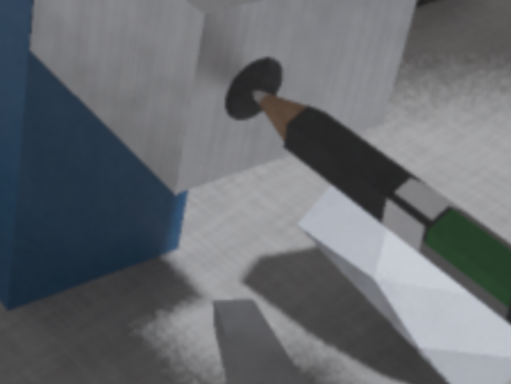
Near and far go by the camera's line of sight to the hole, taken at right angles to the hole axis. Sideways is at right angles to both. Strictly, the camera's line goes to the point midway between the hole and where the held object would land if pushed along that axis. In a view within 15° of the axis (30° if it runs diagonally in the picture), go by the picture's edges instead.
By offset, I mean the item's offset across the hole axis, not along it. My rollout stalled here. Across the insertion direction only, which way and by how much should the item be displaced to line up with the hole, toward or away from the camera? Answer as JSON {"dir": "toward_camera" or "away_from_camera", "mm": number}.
{"dir": "away_from_camera", "mm": 1.1}

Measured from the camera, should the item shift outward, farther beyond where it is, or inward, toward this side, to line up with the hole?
Outward

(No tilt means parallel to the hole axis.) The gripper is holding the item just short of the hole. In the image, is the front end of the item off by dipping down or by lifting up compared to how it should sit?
down

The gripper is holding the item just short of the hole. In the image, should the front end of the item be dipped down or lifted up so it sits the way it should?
up

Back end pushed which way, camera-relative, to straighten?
Away from the camera.
